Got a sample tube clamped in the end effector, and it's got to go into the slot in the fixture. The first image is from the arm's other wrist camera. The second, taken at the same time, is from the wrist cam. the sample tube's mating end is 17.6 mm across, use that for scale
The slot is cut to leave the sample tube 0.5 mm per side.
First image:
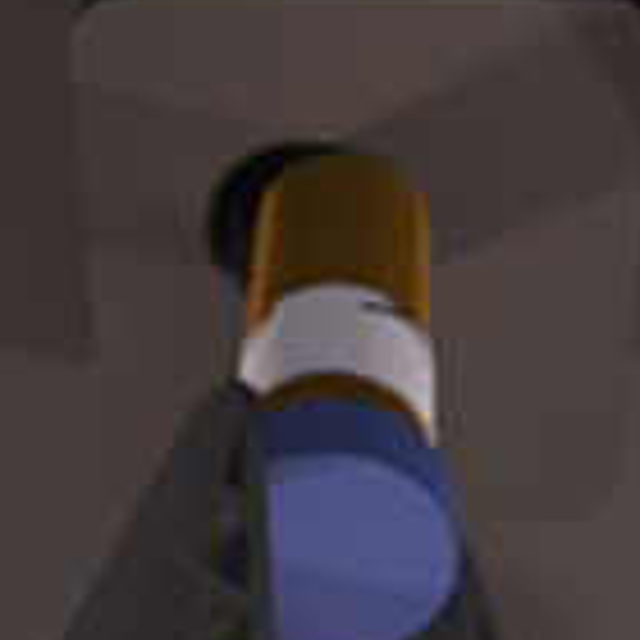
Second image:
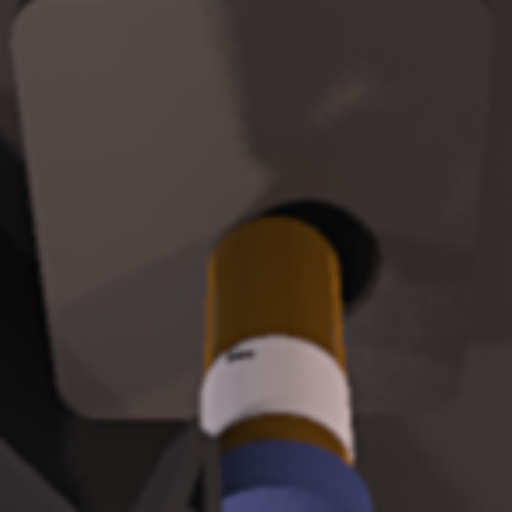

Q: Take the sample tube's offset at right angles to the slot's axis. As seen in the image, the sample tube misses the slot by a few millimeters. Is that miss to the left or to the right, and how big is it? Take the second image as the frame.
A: To the left, 4 mm
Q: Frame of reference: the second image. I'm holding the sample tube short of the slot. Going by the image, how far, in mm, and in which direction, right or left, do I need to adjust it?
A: 4 mm, right
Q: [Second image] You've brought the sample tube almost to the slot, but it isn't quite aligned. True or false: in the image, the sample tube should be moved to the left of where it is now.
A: False
